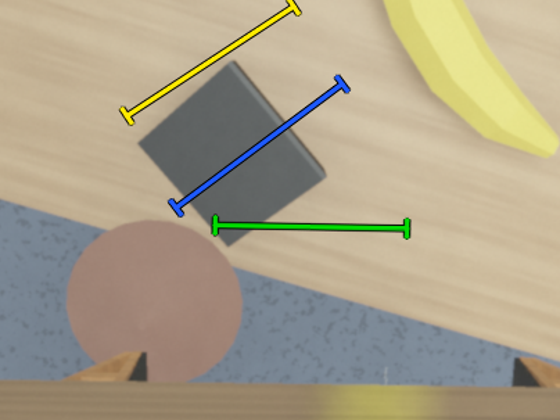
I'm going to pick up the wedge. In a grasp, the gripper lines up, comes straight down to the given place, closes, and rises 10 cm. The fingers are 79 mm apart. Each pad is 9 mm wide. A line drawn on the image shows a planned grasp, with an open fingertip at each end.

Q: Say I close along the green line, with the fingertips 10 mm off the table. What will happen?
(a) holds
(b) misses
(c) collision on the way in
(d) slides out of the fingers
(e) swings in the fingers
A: d
